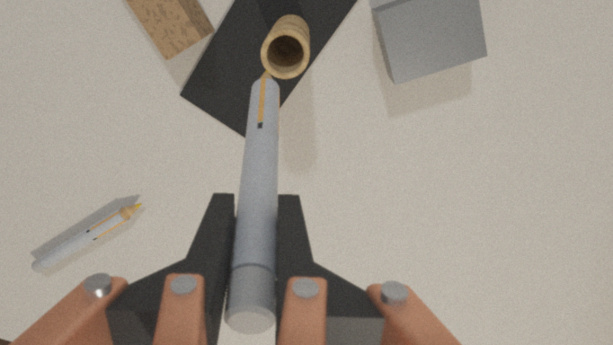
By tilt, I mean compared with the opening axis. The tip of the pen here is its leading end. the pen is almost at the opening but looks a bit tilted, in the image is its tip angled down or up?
its tip is angled up.
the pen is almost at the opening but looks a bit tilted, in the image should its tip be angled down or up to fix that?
its tip should be angled down.
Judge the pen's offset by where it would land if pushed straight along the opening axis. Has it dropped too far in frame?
Yes
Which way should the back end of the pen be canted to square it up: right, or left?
It should be canted left.
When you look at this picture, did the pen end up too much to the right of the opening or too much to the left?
left
